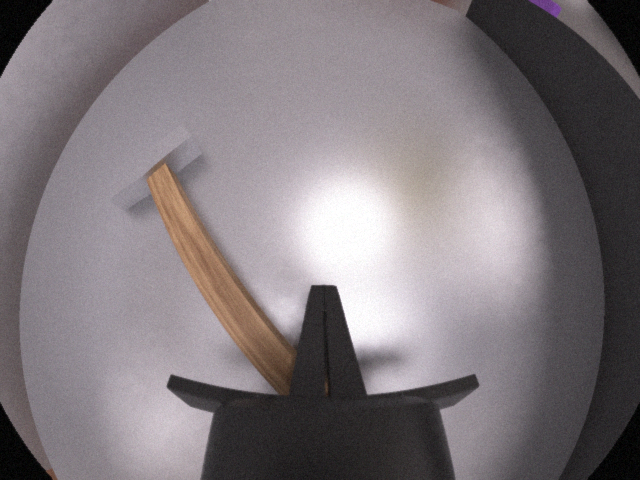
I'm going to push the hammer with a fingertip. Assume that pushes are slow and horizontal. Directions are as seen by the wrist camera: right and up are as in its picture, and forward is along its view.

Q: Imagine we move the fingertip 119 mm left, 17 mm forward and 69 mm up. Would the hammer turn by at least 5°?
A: Yes
